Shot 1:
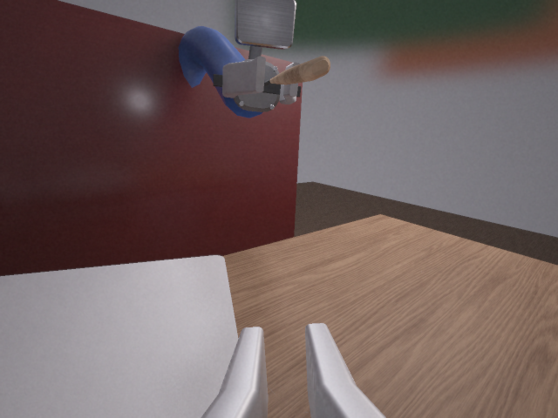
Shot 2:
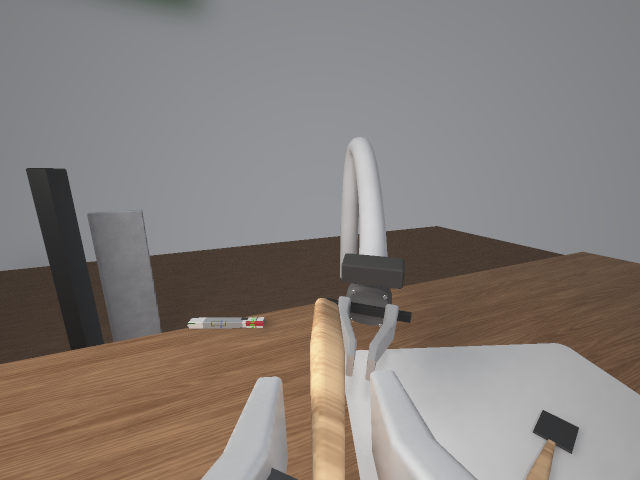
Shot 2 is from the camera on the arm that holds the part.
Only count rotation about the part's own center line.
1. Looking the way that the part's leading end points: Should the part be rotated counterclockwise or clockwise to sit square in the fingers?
counterclockwise
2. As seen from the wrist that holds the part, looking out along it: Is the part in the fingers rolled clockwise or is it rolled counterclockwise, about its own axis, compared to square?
clockwise
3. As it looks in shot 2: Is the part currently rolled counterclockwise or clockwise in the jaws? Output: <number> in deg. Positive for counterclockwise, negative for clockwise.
-29
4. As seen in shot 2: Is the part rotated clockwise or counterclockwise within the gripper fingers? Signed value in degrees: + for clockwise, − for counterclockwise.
+29
